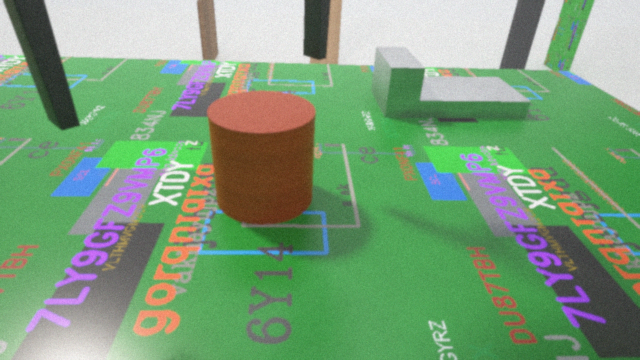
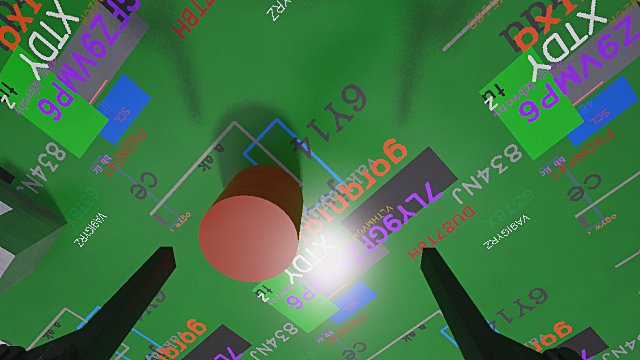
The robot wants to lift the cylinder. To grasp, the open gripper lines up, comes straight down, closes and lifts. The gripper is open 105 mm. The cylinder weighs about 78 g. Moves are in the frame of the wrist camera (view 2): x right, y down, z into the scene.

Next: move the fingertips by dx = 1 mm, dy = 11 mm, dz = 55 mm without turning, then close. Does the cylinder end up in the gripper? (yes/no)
no
